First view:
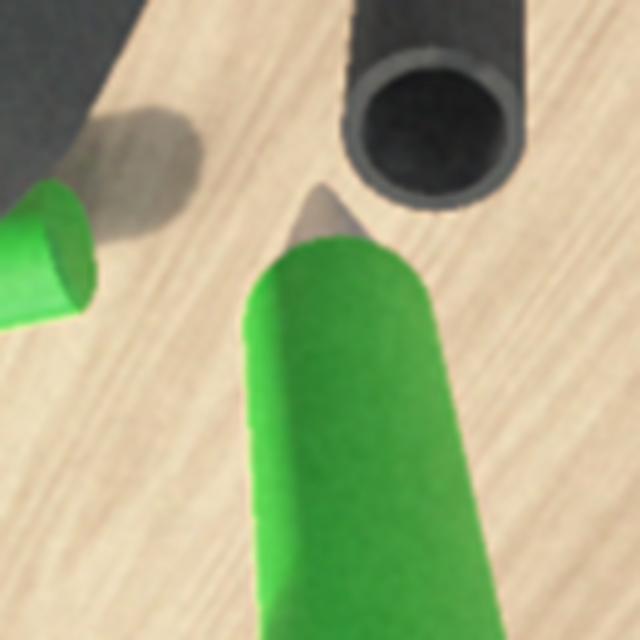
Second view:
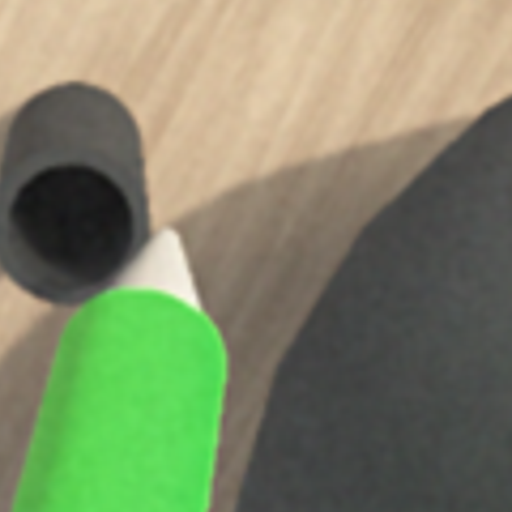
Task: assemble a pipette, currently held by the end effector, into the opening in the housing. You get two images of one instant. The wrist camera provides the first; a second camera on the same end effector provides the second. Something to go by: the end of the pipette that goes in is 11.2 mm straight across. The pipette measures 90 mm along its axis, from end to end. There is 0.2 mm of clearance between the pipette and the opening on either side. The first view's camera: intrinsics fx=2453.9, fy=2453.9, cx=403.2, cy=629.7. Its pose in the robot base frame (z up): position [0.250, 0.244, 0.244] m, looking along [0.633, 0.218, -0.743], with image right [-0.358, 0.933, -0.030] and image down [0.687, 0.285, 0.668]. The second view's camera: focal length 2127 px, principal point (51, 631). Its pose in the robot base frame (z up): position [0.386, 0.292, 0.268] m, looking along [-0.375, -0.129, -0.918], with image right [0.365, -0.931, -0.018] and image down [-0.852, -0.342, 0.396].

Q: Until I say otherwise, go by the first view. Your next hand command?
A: Tilt the pipette's rear end 6 deg left and 11 deg away from the camera, pivoting on its tip. Shift the pipette 8 mm right and 1 mm towards the camera. Then slide it straight in.
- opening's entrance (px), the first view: (433, 132)
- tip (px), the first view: (320, 197)
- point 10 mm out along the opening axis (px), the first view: (431, 200)
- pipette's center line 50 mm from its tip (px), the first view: (363, 505)
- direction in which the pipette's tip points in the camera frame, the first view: [-0.08, -0.52, 0.85]
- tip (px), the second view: (166, 241)
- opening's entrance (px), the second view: (70, 227)
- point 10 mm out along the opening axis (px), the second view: (69, 252)
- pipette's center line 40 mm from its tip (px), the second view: (119, 464)
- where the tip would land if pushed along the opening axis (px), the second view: (163, 219)
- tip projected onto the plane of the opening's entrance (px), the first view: (326, 139)
